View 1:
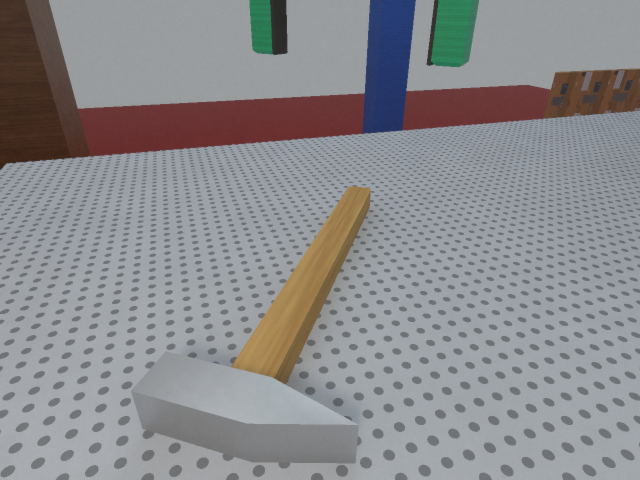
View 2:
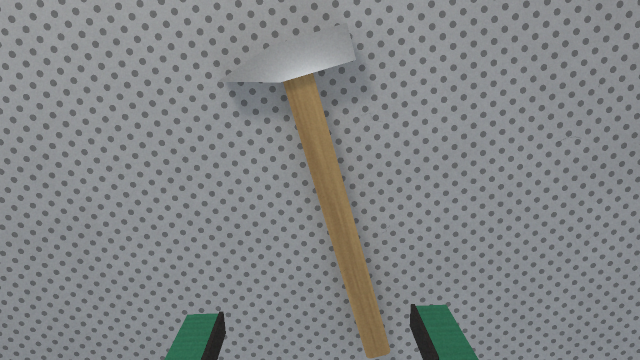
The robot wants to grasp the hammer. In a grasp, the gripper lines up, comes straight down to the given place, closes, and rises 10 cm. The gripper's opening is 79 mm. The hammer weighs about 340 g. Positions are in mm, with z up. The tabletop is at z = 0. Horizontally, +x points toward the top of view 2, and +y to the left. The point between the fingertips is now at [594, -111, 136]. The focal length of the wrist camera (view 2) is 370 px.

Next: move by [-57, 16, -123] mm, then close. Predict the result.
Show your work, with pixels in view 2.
Open fingertips: [244, 283] and [344, 279]
Their height above the table: 13 mm
Way in: a finger hits the hammer at [347, 287].
Answer: A finger hits the hammer on the way in.

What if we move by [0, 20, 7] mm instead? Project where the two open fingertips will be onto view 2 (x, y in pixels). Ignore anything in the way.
[172, 333] and [366, 325]

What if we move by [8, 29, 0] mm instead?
[153, 307] and [342, 300]

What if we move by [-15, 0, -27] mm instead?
[238, 312] and [394, 306]

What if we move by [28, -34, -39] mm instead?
[305, 224] and [460, 219]

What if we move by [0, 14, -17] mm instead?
[201, 299] and [370, 293]

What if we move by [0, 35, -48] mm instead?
[180, 266] and [324, 261]
